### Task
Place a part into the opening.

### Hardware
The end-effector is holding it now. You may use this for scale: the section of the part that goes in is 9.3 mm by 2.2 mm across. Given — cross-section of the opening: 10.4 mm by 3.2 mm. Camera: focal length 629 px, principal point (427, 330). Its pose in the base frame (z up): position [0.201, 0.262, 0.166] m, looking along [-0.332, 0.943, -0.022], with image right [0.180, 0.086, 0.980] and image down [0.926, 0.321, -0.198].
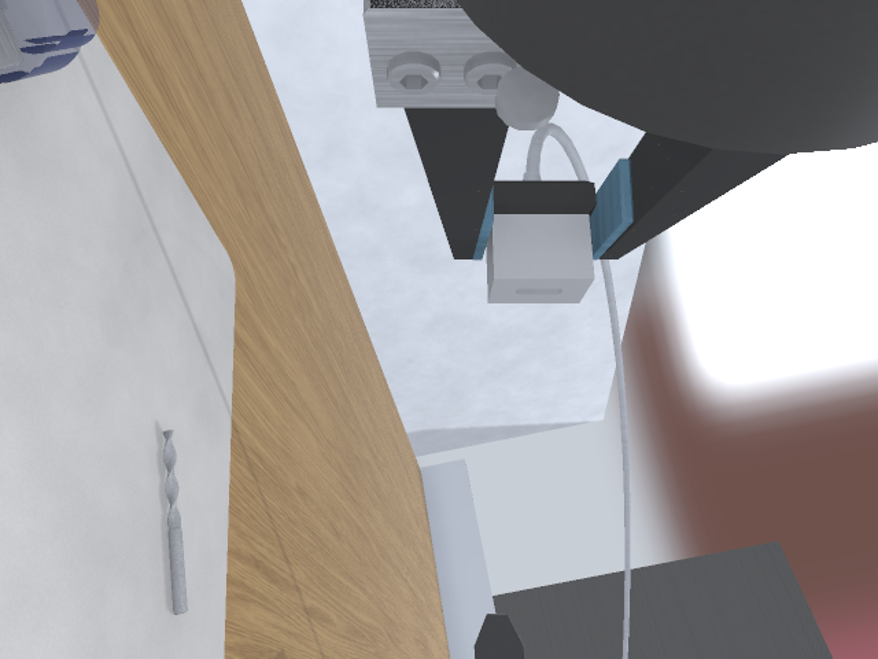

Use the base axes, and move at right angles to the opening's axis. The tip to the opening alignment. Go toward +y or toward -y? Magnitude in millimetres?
0.9 mm +y
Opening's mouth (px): (538, 291)
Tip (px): (496, 614)

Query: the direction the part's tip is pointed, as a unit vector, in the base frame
[-0.99, -0.05, 0.14]
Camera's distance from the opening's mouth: 14.3 cm

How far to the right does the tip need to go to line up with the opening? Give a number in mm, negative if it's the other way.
11.6

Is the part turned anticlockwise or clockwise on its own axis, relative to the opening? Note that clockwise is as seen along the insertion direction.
Anticlockwise
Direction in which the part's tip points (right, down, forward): [-0.05, -0.96, 0.28]
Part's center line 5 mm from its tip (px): (498, 643)
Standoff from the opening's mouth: 65.9 mm

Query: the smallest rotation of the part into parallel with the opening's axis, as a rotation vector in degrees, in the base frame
[0, 2, -3]
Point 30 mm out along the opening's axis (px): (547, 425)
